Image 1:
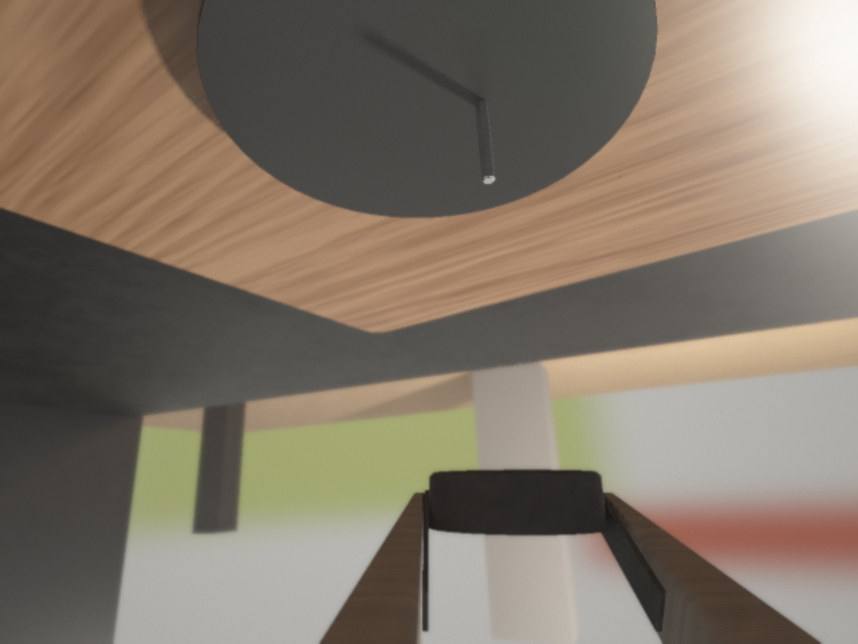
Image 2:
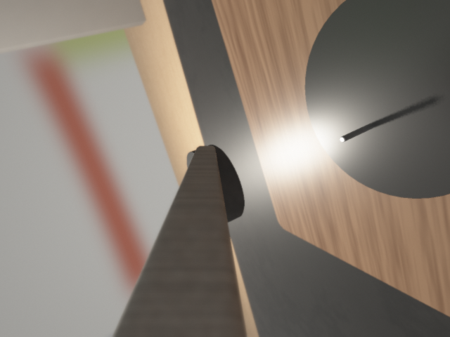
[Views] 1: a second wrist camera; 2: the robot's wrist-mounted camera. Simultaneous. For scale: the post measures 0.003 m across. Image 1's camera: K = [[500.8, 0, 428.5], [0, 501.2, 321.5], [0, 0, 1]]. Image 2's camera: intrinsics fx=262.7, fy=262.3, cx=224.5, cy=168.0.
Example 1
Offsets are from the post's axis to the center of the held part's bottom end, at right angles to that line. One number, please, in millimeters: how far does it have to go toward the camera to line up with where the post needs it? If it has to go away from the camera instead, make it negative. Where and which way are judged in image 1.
+6.9 mm

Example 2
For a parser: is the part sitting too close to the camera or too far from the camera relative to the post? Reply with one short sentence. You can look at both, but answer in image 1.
It is too far from the camera.

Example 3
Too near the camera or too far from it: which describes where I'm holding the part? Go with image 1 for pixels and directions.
Too far from it.

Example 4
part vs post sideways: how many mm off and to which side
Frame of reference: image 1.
0.8 mm, left

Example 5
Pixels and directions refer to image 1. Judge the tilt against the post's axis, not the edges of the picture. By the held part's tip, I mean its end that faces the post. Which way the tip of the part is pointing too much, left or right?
It points too much to the right.
